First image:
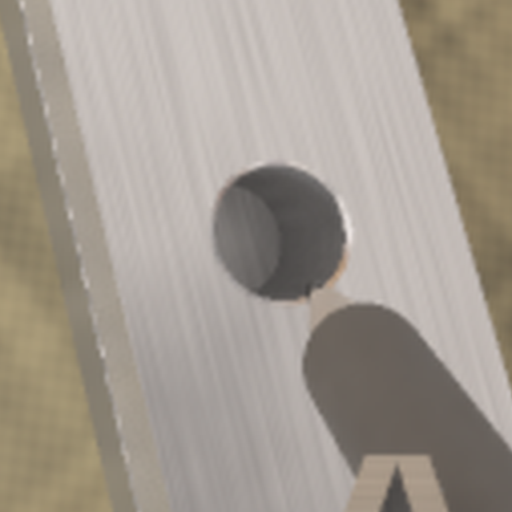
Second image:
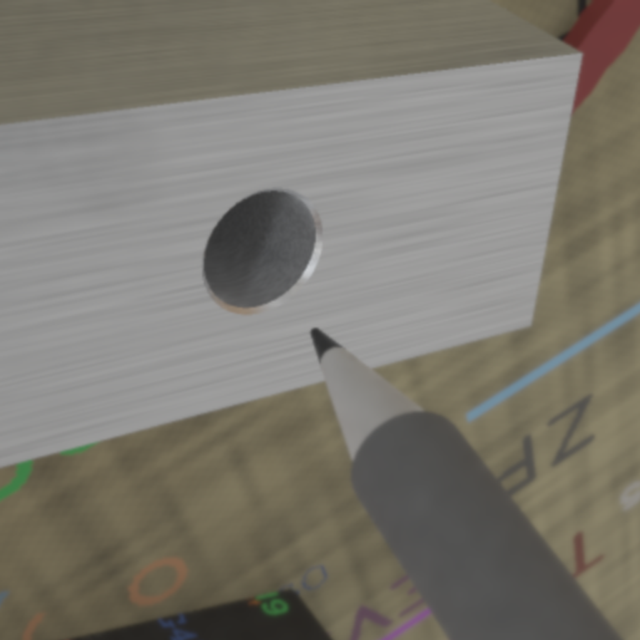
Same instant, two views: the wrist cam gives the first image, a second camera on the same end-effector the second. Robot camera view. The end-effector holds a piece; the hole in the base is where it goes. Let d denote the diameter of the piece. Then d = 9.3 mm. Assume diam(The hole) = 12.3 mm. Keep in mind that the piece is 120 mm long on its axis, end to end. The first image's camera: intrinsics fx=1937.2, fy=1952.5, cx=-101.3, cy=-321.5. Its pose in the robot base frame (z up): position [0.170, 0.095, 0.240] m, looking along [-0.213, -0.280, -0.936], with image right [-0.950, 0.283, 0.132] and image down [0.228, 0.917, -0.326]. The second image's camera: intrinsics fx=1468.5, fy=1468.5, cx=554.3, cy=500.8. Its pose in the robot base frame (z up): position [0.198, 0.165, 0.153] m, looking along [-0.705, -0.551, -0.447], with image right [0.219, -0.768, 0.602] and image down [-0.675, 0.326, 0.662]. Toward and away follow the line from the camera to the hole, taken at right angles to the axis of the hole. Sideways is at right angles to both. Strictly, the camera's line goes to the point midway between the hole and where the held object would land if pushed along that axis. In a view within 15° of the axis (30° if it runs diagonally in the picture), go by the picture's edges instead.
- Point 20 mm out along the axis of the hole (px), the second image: (385, 354)
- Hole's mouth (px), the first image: (280, 231)
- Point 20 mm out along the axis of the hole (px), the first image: (318, 225)
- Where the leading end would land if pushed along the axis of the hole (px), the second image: (220, 250)
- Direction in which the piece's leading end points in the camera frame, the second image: [-0.44, -0.54, 0.71]
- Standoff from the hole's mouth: 1.6 cm
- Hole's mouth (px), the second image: (264, 252)
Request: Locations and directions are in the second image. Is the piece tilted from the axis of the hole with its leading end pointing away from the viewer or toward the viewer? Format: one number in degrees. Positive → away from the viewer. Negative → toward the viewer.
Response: +13
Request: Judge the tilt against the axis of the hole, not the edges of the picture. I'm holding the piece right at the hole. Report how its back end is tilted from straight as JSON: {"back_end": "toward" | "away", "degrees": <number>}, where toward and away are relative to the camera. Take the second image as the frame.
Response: {"back_end": "toward", "degrees": 13}
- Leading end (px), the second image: (314, 332)
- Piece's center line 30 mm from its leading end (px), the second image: (450, 523)
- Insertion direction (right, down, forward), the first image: [0.03, 0.30, 0.95]
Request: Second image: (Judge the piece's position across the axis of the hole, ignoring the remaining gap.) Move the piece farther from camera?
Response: Yes
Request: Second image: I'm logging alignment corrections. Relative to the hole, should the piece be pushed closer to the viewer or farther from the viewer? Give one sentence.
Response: It should be pushed farther from the viewer.
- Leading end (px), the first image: (312, 286)
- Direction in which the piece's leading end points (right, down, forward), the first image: [0.03, 0.04, 1.00]
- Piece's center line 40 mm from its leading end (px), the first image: (424, 455)
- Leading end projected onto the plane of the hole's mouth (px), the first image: (282, 286)
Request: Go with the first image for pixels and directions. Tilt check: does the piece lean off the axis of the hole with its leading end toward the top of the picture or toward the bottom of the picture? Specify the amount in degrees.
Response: Up, 15°
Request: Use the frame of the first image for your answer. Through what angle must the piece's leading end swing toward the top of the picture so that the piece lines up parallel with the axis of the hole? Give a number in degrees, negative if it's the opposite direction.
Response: -15
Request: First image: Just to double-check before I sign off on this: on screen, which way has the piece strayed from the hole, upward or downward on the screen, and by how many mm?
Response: Downward, 5 mm
